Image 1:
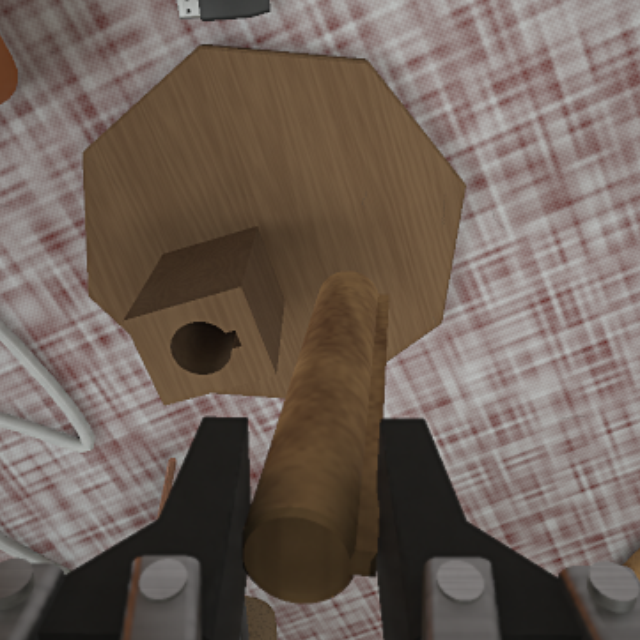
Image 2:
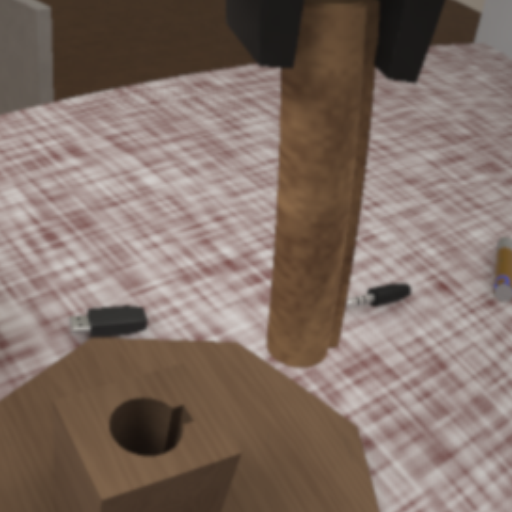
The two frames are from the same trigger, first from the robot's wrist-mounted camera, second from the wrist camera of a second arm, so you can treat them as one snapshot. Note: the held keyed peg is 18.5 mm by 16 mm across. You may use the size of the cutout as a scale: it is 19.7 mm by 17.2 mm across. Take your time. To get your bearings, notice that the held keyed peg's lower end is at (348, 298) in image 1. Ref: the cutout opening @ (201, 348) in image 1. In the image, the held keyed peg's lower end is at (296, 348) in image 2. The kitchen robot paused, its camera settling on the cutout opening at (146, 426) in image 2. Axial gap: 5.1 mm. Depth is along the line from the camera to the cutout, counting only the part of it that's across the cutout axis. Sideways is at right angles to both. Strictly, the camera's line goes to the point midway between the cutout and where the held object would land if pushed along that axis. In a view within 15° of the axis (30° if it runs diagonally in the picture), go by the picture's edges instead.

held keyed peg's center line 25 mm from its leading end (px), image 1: (340, 341)
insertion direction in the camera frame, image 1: [-0.01, -0.35, 0.94]
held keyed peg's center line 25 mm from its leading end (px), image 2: (307, 267)
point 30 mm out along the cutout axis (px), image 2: (160, 330)
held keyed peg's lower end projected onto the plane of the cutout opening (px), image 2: (292, 362)
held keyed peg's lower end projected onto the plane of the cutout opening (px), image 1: (348, 289)
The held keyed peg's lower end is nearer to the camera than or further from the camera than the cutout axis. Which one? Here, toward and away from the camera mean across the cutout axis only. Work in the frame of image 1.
nearer
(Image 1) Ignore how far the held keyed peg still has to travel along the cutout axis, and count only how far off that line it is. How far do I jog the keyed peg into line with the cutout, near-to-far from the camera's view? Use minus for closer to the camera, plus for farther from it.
+24.2 mm
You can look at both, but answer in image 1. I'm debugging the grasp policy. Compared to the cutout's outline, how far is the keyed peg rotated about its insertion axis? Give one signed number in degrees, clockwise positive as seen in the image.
18°
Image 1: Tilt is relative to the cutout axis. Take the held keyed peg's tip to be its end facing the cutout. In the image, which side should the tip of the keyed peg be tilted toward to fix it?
Left
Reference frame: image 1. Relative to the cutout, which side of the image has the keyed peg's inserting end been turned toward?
Right
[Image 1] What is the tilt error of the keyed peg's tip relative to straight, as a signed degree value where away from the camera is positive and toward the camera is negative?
+2°
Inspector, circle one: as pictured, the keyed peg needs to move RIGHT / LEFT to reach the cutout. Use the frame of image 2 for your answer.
Left
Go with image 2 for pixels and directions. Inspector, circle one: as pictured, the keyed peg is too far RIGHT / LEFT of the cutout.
Right
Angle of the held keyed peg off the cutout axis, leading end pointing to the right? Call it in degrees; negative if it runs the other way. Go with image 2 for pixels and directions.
8
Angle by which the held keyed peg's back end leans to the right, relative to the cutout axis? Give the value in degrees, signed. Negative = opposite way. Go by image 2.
-8
